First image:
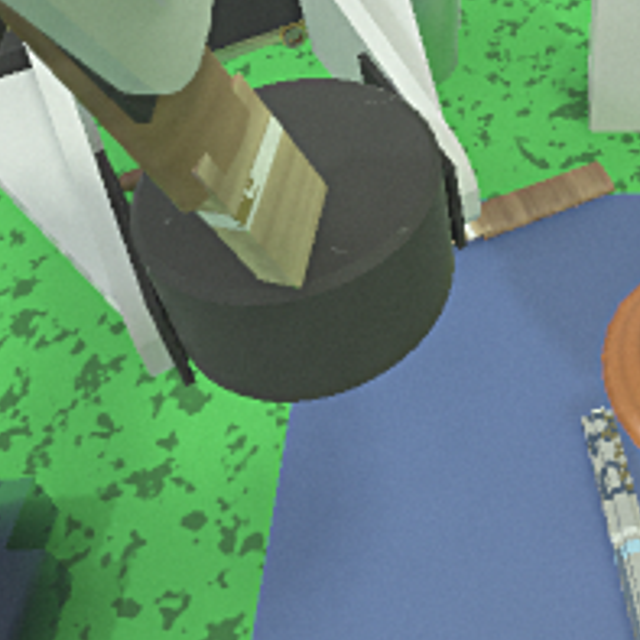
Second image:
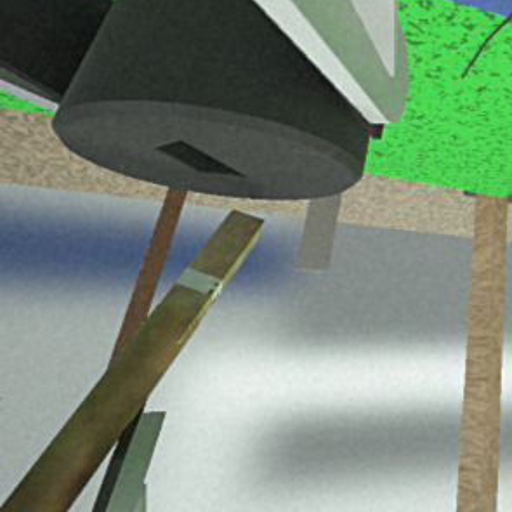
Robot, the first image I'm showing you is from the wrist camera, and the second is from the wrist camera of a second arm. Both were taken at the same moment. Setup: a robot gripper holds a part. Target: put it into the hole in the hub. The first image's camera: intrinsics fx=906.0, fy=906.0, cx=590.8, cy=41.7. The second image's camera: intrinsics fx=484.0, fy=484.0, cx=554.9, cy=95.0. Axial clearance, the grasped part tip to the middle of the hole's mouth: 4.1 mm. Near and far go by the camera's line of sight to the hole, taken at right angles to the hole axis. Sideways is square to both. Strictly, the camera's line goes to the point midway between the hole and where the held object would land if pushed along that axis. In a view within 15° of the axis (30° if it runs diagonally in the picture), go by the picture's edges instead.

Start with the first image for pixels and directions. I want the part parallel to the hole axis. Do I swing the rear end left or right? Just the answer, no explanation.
Right
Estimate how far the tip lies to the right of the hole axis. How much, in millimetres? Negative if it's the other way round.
0.5
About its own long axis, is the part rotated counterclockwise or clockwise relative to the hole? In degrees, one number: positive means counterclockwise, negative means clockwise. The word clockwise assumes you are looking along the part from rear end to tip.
-31.6
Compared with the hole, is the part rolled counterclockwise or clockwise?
Clockwise
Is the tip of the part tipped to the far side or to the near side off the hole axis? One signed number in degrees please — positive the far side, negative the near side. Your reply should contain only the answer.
-10.1
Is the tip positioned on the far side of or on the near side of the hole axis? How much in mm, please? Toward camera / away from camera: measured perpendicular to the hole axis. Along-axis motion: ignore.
16.1 mm to the near side
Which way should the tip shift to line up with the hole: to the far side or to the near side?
Far side
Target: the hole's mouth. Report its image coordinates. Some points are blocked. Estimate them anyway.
(265, 165)
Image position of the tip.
(294, 242)
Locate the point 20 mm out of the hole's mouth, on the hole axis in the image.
(223, 29)
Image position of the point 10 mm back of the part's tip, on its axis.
(238, 176)
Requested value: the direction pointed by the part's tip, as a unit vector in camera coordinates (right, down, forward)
[0.33, 0.74, 0.59]
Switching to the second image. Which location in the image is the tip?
(247, 222)
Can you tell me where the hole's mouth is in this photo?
(198, 161)
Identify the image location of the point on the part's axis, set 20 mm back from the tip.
(143, 363)
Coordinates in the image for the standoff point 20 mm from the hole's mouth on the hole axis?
(136, 335)
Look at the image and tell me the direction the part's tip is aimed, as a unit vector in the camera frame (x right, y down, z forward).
[0.27, -0.74, 0.62]
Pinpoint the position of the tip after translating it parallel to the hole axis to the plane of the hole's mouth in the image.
(254, 196)
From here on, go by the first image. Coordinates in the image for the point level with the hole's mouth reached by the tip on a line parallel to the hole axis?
(301, 267)
